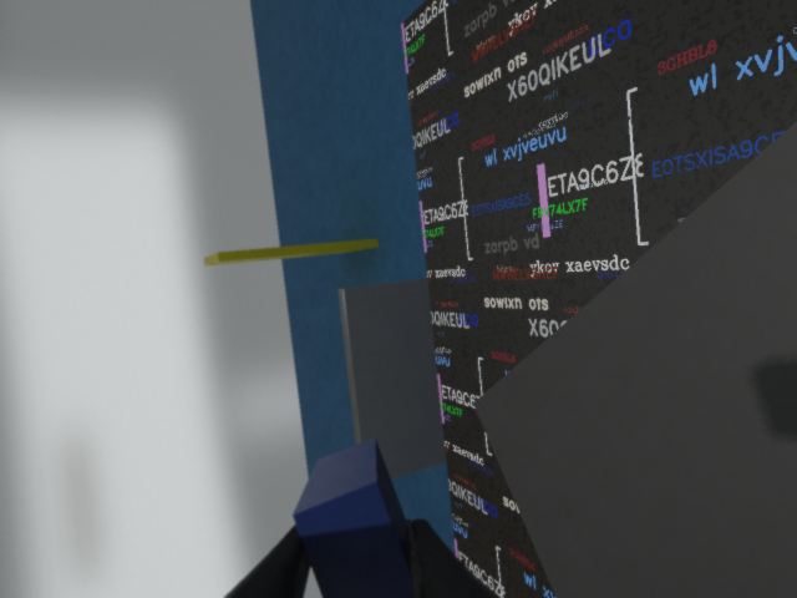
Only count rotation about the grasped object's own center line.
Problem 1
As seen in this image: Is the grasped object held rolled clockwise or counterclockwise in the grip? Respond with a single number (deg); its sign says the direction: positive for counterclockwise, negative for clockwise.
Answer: 20
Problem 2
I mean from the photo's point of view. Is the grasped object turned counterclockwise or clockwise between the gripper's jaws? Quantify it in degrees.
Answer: counterclockwise, 20 degrees
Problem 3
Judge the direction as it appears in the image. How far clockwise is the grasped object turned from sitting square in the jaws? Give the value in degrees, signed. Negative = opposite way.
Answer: -20
